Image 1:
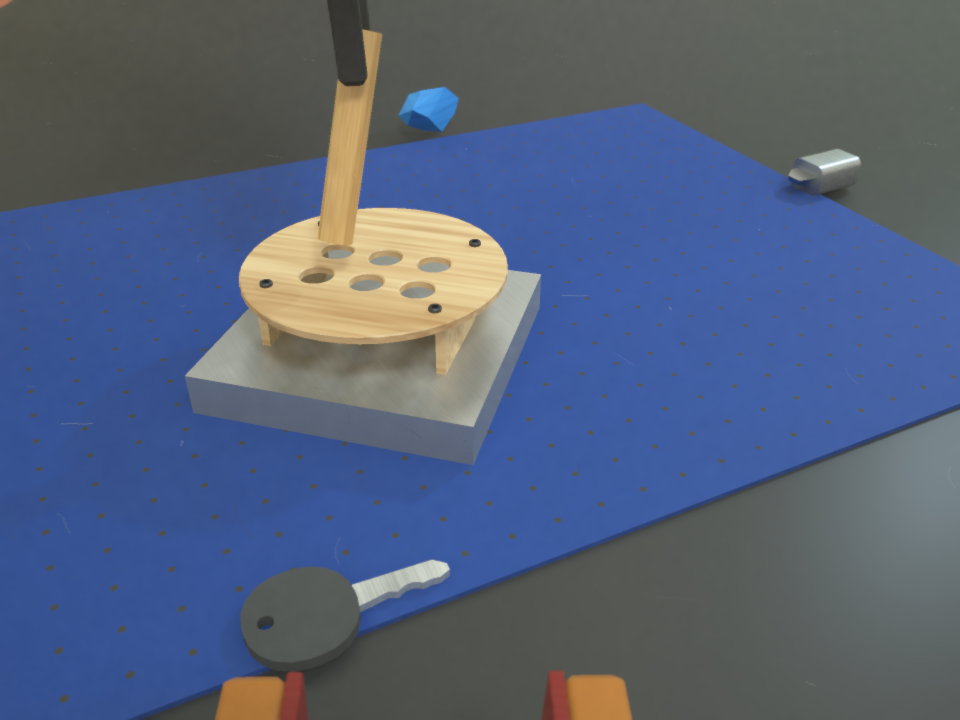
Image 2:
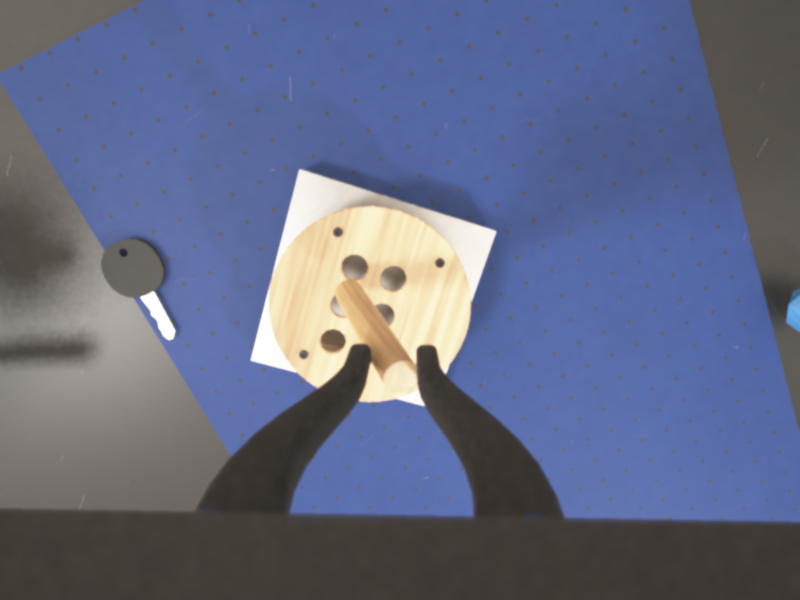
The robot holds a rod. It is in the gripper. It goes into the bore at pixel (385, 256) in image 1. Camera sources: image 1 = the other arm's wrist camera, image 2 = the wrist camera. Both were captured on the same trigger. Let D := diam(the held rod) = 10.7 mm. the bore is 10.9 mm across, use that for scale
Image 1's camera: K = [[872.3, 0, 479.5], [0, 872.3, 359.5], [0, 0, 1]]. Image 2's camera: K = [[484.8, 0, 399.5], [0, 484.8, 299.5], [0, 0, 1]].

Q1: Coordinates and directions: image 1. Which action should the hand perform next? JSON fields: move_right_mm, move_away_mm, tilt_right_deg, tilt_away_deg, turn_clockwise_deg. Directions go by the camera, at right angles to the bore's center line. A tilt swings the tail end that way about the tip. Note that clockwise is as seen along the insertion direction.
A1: {"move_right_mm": 15.1, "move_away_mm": 11.3, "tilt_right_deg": -13, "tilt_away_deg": -16, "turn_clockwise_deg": 0}
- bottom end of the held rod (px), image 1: (335,240)
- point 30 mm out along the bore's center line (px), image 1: (379,169)
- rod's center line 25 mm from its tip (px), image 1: (346,157)
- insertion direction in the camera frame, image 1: [0.00, 0.82, 0.57]
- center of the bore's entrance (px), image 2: (381,316)
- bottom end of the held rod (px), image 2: (348,291)
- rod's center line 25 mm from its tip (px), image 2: (366,320)
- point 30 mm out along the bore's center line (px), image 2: (382,339)
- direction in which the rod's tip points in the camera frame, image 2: [-0.33, -0.41, 0.85]
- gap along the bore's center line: 12.6 mm
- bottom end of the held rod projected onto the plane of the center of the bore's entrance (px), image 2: (350,284)
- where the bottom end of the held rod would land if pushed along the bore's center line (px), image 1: (338,277)
